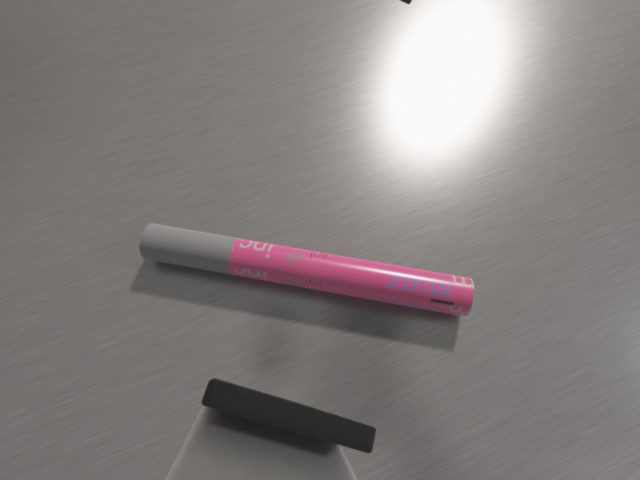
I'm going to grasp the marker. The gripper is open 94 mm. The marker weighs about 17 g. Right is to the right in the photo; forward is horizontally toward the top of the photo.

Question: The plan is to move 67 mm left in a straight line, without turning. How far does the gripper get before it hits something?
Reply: All the way
